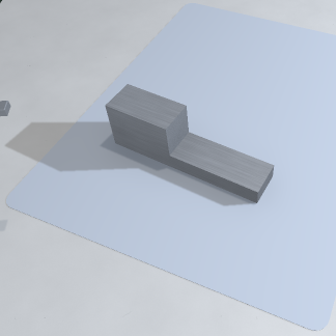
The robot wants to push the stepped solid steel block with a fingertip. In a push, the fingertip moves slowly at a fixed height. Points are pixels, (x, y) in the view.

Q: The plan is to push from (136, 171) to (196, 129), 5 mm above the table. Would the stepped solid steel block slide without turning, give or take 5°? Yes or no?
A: No
